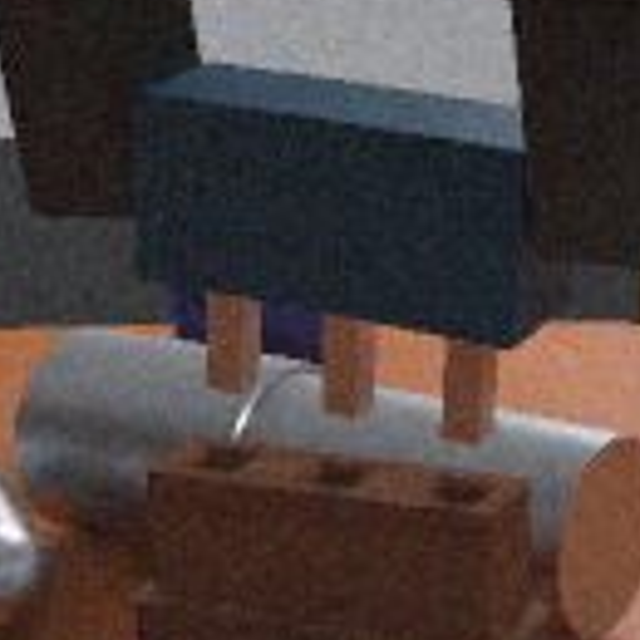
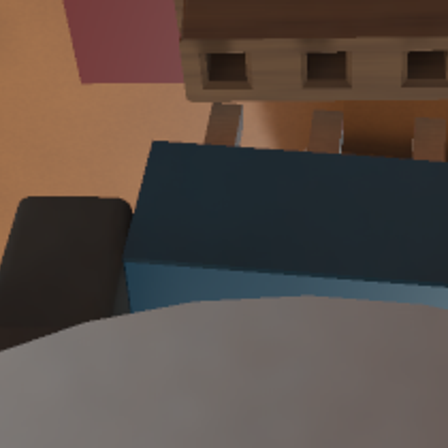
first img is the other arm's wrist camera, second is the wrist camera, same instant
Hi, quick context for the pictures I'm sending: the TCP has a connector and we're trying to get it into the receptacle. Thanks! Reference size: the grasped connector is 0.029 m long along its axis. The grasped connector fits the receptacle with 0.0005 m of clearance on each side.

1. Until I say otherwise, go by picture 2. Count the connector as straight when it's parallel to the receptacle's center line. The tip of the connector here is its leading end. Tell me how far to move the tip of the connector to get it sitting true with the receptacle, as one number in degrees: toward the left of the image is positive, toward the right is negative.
5°
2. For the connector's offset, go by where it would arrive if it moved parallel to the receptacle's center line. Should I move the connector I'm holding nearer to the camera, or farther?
I should move it nearer.
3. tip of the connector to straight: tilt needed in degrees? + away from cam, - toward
-4°
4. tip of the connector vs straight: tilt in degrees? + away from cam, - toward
+4°
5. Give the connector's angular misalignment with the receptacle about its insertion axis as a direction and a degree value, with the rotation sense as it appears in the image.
clockwise 2 deg
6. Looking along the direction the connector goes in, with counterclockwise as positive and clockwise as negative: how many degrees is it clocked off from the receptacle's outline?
-2°
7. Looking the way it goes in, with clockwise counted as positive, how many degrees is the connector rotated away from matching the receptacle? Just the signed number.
+2
